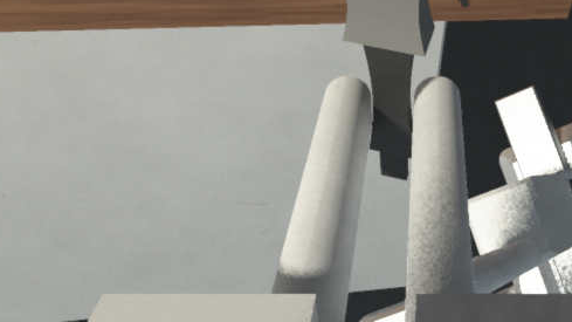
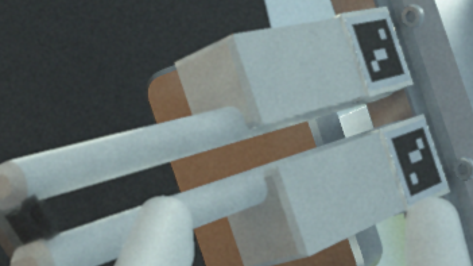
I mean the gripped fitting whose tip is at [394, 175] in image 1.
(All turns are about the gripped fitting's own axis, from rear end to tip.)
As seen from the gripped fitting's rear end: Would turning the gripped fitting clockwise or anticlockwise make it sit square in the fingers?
anticlockwise
